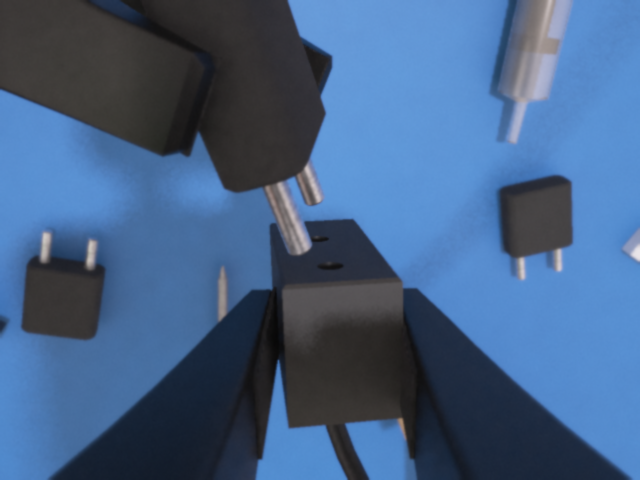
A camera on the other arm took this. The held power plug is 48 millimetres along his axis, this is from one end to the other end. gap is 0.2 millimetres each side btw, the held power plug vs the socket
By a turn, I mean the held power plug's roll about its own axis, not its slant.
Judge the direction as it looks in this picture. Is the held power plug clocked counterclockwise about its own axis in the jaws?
yes
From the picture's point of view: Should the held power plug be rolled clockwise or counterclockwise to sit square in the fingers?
clockwise
